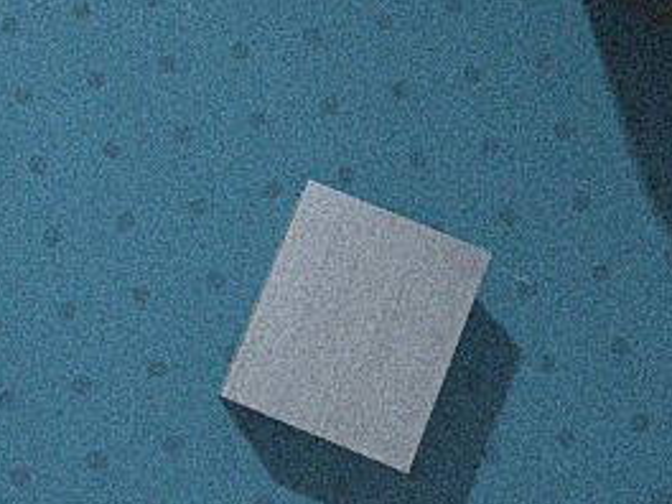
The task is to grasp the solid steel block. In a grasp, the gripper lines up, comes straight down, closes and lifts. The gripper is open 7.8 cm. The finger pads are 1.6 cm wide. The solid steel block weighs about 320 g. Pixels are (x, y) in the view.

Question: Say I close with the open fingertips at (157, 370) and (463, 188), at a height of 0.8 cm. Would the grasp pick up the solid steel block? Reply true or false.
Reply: false
